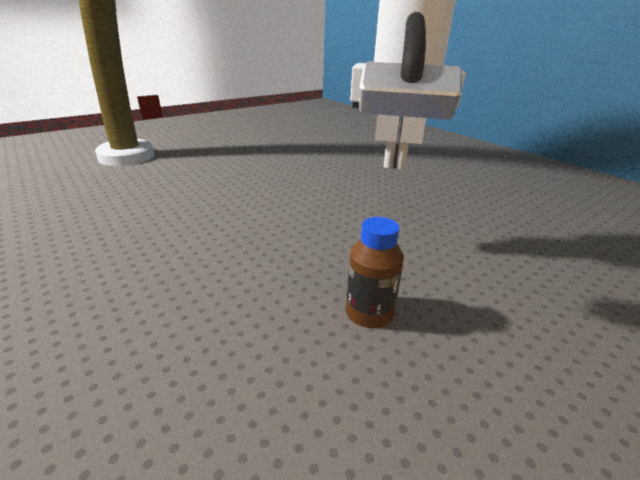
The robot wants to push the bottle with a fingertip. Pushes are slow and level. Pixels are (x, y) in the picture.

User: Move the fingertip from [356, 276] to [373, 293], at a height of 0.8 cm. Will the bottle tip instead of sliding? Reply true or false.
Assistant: false
